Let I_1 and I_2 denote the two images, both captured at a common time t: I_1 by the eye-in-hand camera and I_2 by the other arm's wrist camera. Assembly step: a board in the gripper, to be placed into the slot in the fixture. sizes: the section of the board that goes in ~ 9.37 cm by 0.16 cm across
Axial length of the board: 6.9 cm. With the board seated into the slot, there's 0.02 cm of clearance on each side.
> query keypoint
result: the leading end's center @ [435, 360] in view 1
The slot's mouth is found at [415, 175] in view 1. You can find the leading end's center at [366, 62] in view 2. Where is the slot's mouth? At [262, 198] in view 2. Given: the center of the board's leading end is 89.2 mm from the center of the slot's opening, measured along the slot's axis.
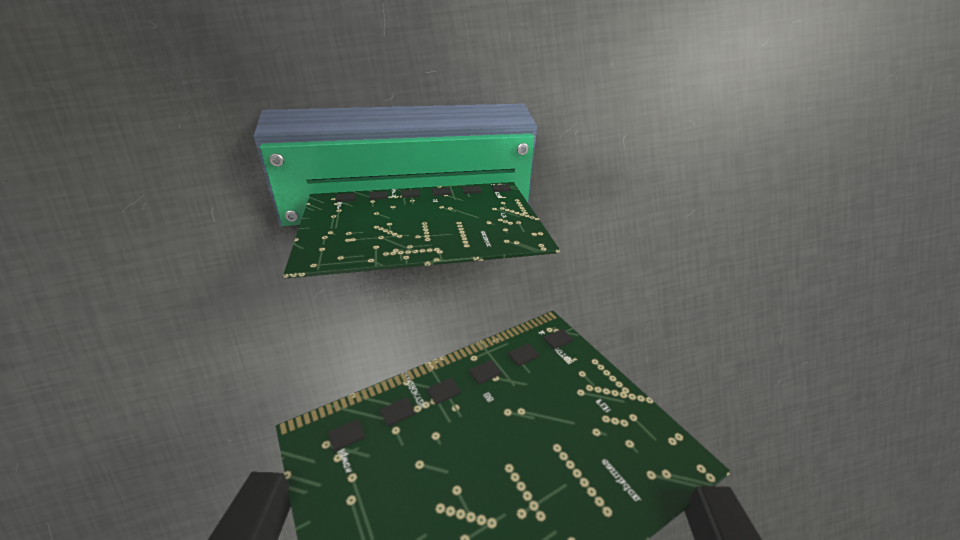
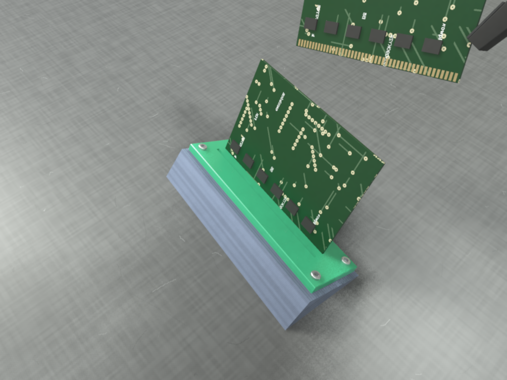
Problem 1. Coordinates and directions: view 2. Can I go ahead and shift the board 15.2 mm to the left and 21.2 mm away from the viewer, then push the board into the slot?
No. That move goes the wrong way. Tilt the board's back end 16° to the right and 10° toward the viewer, pivoting on its leading end. Shift the board 15.2 mm to the left and 21.2 mm toward the viewer. Then push it straight in.
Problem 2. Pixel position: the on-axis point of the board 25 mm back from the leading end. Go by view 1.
[474, 420]
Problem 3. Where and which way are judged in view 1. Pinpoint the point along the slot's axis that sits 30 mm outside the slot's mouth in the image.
[420, 204]
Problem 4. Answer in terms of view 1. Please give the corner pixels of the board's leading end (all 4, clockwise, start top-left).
[284, 421], [547, 312], [547, 315], [286, 424]
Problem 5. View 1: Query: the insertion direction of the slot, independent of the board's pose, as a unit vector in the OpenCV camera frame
[-0.20, -0.56, 0.81]
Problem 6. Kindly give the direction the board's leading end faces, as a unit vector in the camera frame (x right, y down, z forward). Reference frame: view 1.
[-0.50, -0.50, 0.71]
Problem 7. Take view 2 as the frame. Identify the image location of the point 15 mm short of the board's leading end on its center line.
[374, 30]
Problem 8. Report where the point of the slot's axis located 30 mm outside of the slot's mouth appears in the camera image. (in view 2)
[282, 157]
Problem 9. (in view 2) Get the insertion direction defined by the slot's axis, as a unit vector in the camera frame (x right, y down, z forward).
[-0.36, 0.74, 0.57]
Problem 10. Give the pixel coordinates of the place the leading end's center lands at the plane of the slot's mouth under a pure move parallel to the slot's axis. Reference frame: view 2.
[294, 192]
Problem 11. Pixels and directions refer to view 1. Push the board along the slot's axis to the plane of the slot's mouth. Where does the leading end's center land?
[415, 226]
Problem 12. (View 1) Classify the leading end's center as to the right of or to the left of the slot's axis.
Left
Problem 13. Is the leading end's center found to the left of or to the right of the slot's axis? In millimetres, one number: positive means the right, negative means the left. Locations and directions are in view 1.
-4.1
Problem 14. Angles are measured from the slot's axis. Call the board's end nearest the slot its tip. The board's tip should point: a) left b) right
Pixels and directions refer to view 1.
b
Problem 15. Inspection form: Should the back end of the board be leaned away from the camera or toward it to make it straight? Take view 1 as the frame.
The back end should be leaned 2° toward the camera.
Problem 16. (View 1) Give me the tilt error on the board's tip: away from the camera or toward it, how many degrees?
Toward the camera, 2°
